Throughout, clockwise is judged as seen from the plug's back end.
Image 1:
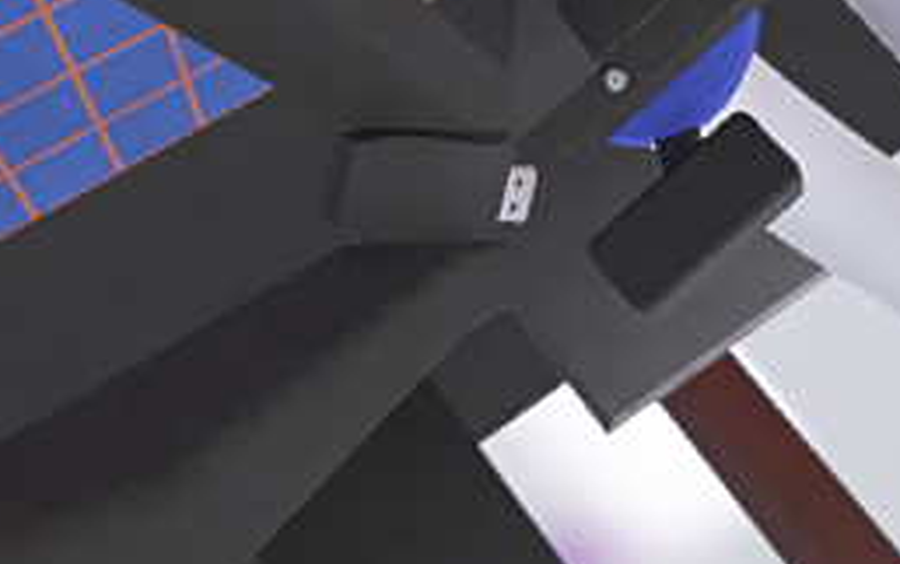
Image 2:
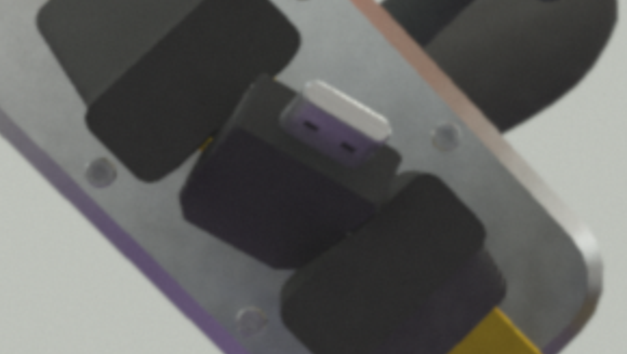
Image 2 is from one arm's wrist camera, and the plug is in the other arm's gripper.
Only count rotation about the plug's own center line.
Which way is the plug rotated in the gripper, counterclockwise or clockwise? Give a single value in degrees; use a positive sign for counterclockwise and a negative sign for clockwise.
-16.5
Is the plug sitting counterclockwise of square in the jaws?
no
